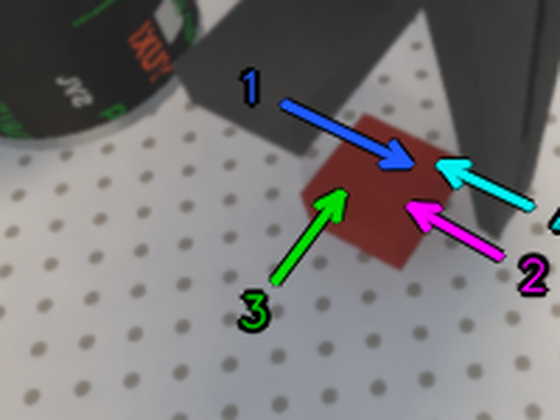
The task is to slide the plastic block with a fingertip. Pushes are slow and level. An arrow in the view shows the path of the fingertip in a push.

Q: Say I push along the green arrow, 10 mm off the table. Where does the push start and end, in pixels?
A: From (275, 280) to (341, 194)

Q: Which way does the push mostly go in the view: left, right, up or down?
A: up

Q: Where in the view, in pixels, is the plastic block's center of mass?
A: (382, 190)

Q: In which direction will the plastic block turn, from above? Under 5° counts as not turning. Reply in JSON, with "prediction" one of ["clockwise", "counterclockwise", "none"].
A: {"prediction": "clockwise"}
